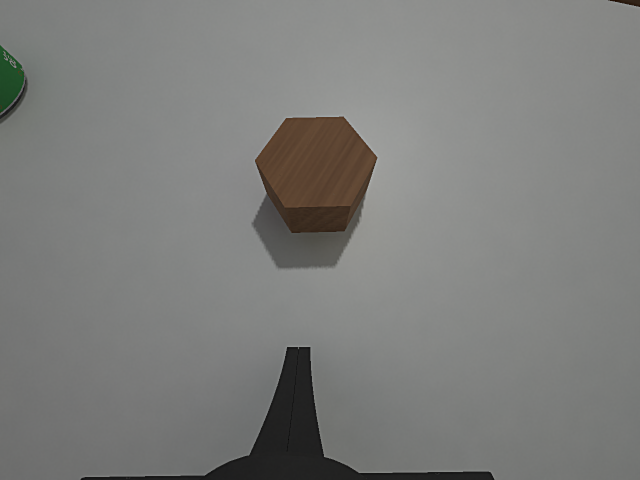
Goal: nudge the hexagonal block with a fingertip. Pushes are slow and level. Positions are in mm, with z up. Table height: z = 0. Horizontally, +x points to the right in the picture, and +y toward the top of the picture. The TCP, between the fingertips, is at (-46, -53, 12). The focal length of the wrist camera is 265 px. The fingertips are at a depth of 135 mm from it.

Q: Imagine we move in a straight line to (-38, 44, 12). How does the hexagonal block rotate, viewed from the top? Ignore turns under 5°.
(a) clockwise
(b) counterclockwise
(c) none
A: c

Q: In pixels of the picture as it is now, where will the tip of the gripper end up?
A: (316, 188)

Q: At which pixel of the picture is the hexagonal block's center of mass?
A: (316, 177)

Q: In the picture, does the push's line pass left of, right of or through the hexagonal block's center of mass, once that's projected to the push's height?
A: Through it
